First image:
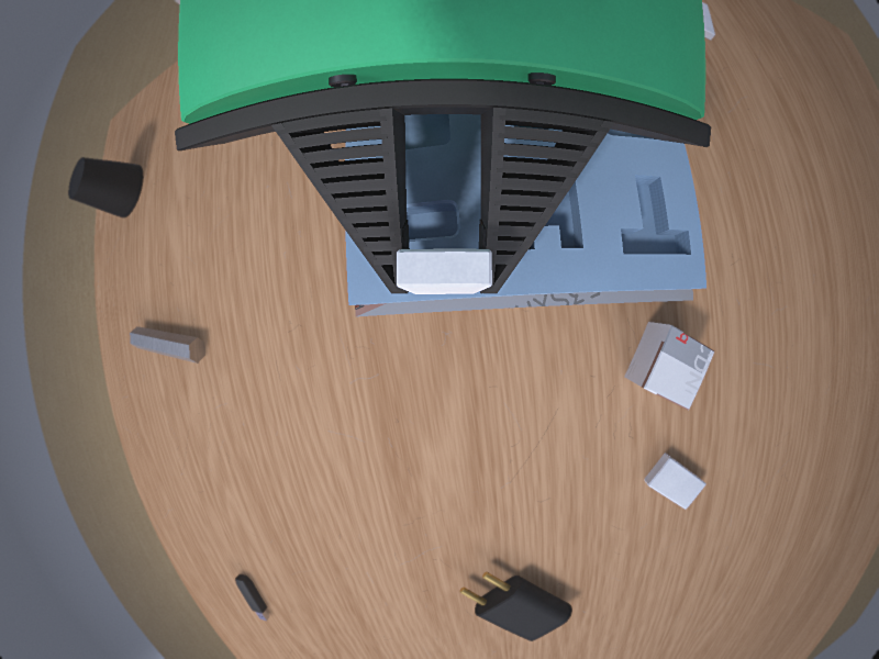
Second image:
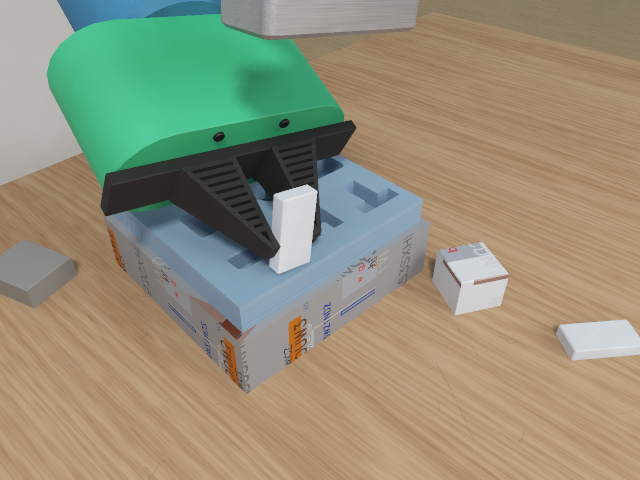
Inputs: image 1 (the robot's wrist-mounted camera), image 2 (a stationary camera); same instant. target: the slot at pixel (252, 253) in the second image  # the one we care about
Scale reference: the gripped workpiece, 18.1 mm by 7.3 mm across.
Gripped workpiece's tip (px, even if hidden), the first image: (444, 281)
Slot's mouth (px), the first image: (422, 221)
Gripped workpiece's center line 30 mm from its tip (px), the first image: (444, 271)
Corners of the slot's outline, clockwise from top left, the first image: (388, 209), (455, 201), (457, 234), (389, 241)
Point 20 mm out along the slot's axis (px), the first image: (406, 203)
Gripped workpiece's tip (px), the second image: (289, 264)
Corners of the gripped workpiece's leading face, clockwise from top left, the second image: (270, 267), (300, 255), (308, 262), (278, 274)
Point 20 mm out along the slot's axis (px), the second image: (249, 218)
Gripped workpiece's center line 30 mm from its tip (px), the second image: (294, 206)
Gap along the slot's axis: 2 mm
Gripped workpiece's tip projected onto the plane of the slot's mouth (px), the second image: (289, 268)
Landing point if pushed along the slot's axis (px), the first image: (445, 282)

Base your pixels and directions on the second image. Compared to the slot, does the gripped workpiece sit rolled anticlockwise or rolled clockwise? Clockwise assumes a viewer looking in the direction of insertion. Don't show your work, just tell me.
Clockwise

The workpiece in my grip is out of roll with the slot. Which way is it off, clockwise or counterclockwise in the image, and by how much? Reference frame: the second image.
Clockwise, by 3°.

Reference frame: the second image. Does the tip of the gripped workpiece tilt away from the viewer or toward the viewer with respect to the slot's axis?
Toward

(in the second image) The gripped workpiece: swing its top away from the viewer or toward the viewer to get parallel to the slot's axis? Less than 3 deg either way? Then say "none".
Toward

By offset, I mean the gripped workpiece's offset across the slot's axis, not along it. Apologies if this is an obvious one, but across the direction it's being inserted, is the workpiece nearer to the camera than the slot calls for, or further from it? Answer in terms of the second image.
nearer

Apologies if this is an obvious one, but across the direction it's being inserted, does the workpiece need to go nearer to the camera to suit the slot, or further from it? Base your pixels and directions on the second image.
further

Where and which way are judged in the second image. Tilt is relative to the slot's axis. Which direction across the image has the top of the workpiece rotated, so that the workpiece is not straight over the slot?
Right

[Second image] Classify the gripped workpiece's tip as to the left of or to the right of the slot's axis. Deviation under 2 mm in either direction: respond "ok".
Right

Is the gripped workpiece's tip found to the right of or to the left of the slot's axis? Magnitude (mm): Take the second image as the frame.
Right, 16 mm

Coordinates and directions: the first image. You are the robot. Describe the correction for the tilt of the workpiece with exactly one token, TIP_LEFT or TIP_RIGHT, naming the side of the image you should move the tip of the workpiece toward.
TIP_RIGHT
